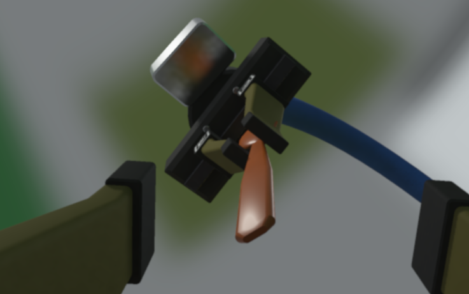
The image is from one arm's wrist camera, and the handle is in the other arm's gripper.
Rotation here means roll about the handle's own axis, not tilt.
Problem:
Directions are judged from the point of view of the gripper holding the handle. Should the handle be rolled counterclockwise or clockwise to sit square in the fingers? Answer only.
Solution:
Clockwise

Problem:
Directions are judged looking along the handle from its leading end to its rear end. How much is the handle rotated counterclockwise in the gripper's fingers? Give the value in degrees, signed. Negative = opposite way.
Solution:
-18

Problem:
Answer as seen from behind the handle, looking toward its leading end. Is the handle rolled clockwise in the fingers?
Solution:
No
